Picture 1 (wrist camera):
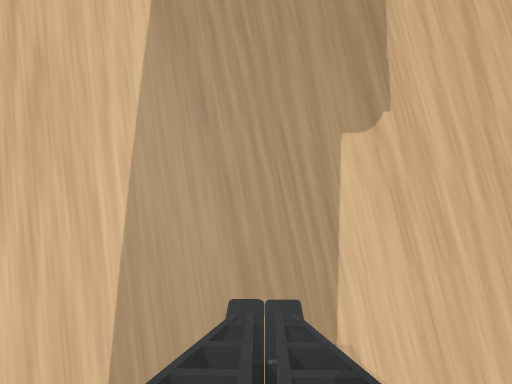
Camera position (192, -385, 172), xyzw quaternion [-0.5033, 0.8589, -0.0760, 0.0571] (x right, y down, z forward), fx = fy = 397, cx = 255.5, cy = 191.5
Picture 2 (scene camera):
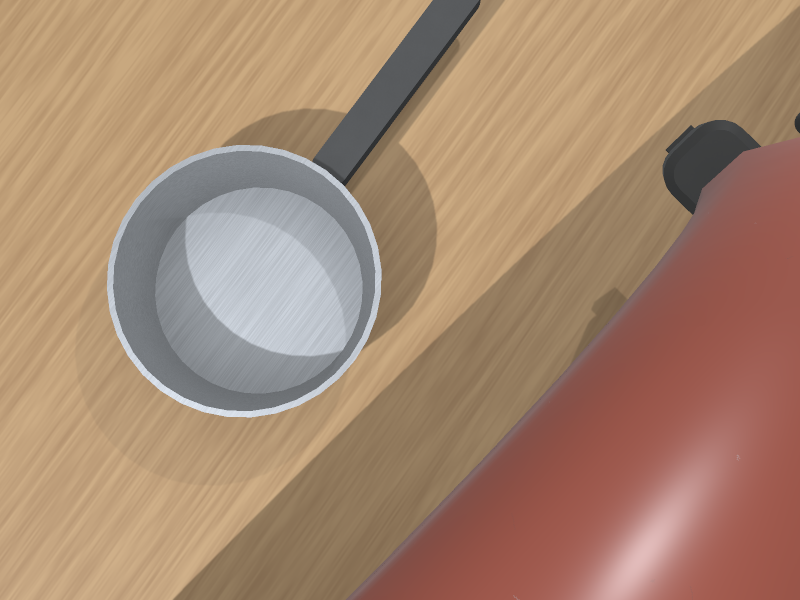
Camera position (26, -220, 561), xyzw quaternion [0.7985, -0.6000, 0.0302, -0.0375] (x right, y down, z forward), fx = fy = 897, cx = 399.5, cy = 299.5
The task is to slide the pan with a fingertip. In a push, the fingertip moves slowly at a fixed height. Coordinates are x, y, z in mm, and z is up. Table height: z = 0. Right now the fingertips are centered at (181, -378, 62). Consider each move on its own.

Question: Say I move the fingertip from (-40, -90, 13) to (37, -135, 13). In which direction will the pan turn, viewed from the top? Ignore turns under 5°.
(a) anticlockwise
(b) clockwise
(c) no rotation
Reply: a

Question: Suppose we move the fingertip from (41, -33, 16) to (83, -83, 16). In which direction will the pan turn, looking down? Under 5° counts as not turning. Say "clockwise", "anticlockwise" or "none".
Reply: clockwise

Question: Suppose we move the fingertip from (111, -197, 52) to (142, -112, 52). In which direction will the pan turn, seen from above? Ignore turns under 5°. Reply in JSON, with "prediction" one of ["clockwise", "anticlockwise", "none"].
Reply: {"prediction": "anticlockwise"}

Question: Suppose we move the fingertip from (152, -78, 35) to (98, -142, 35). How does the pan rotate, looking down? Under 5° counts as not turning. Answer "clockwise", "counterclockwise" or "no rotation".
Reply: clockwise

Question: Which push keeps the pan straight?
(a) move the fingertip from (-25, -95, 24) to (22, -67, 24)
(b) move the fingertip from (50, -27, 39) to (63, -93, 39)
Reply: (b)
